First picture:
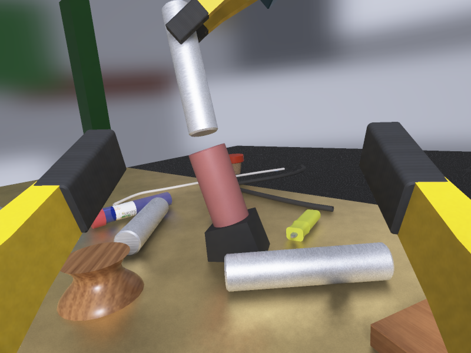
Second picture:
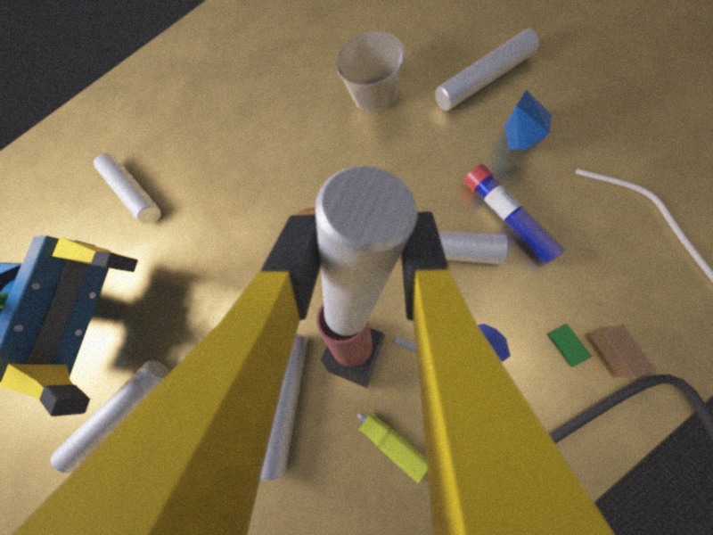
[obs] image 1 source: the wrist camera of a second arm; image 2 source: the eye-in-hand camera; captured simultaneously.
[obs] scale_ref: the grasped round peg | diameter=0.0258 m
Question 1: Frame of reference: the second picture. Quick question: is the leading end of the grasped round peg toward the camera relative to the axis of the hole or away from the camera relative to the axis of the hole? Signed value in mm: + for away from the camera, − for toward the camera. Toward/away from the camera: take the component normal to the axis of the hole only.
-4

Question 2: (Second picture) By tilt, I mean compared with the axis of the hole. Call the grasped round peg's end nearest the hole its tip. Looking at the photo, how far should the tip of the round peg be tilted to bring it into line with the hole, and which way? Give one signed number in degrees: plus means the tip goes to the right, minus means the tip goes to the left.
6°

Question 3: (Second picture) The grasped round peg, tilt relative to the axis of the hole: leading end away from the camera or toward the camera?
away

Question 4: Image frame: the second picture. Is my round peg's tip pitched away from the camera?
Yes.

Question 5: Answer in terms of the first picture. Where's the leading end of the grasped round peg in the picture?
(203, 133)

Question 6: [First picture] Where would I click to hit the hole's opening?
(206, 149)

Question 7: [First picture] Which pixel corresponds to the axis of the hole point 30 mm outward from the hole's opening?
(194, 115)

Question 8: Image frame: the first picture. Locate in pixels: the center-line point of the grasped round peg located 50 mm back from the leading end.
(191, 77)

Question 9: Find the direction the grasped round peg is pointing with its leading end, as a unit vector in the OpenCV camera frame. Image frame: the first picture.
[0.22, 0.97, -0.03]

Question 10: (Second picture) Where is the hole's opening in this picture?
(341, 317)

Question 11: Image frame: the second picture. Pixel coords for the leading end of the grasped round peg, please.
(346, 313)

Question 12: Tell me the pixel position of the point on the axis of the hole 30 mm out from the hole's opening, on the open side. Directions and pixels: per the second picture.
(334, 298)

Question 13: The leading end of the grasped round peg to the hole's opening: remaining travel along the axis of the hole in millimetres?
14 mm

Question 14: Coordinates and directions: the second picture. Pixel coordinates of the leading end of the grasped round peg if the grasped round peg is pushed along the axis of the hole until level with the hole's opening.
(349, 321)

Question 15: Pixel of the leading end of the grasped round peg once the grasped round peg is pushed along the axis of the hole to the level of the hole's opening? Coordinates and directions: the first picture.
(209, 148)

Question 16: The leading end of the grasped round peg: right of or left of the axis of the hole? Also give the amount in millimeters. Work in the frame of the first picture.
right, 2 mm

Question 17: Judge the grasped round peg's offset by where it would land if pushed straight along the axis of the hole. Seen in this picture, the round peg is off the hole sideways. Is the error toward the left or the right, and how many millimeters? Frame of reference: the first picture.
Toward the right, 2 mm
